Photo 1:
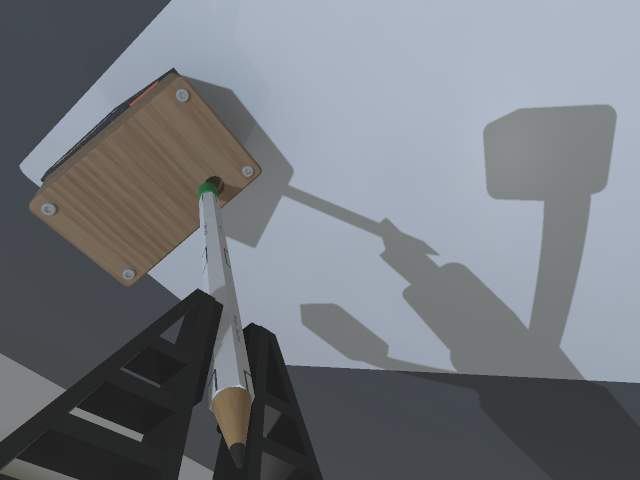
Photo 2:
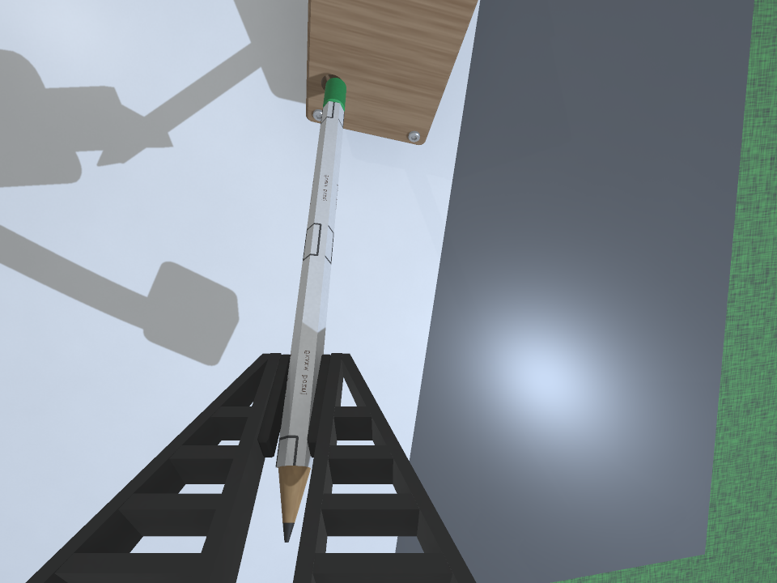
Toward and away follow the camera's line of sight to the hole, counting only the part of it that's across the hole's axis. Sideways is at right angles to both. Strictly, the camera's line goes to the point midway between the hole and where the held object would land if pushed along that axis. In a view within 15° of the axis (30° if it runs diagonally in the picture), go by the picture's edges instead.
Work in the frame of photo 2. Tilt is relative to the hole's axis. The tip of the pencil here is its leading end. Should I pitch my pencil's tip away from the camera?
No.

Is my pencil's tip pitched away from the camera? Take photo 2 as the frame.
Yes.

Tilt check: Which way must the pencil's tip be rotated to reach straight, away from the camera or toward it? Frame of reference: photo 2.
The tip must be rotated 6° toward the camera.

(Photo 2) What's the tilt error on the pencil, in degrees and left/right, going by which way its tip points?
3° left

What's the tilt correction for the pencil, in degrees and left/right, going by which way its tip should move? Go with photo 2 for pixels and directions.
3° right

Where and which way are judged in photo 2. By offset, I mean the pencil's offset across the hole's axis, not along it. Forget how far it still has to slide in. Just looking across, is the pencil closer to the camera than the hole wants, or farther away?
closer

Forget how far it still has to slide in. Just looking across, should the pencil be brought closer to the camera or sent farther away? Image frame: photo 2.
farther away

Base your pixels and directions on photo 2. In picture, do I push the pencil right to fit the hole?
No

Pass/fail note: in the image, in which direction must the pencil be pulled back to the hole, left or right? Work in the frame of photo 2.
Left

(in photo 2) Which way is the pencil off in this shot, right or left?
It's off to the right.
